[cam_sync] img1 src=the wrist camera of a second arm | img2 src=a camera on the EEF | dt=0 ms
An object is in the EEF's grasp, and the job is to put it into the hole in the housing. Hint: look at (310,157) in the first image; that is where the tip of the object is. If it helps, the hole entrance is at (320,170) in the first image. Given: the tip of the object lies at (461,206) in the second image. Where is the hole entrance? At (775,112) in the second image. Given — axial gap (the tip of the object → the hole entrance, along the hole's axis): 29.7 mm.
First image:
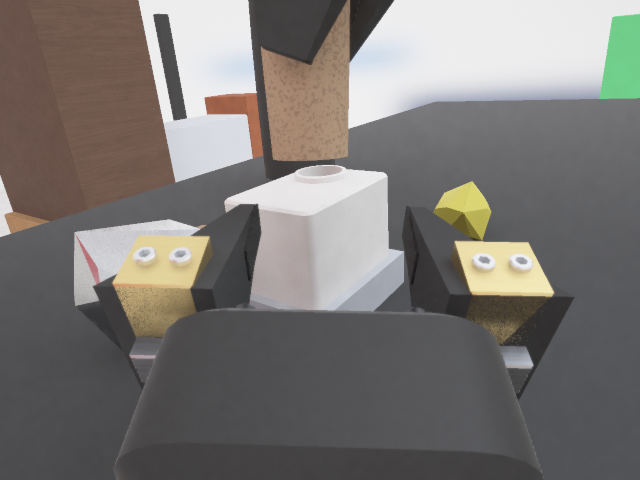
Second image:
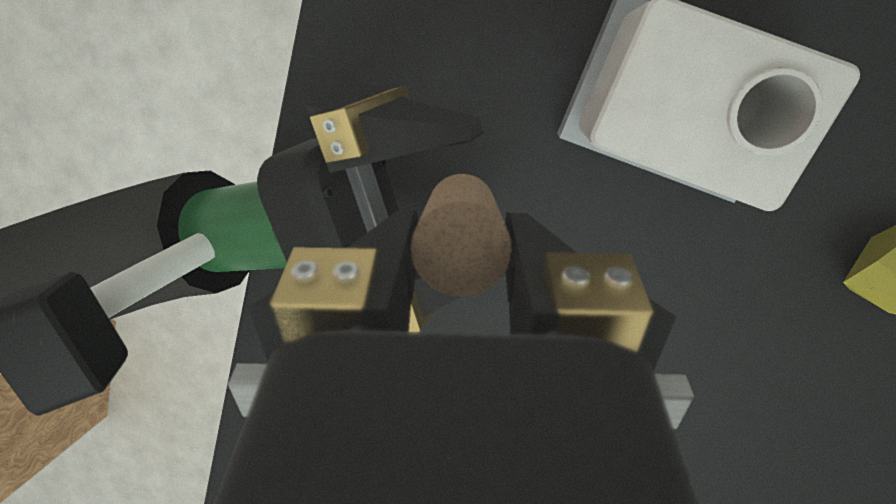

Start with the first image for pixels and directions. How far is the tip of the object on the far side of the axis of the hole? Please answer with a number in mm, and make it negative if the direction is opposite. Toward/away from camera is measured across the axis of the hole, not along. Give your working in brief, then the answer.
The first image: tip at (310,157), hole at (320,170)
The second image: tip at (461,206), hole at (775,112)
Let g be the gap along the axis, d the offset away from the first image's camera, and s the offset to the right in the first image
s ≈ -3.3 mm
In the first image it looks 4.3 mm out along the axis: 0.97 g + 0.23 d = 4.3
In the second image it looks -78.5 mm out along the axis: 0.4 g + 0.82 d + 0.4 s = -78.5
Solving: g = 30.2 mm, d = -108.9 mm
So: -108.9

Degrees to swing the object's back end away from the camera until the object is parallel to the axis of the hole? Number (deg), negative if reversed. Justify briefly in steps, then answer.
If it were straight, the object would be seen about 79° from end-on
It's seen about 85° from end-on
Its back end leans 85 - 79 = 6° away from the camera, so its tip points towards the camera
So: -6

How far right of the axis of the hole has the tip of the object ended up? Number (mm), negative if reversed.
-3.3
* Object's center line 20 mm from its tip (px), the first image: (307,85)
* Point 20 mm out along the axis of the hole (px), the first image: (317,133)
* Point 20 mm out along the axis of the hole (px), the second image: (805,117)
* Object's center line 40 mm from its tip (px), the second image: (461,244)
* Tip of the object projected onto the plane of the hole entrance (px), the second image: (471,188)
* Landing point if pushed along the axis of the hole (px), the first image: (318,249)
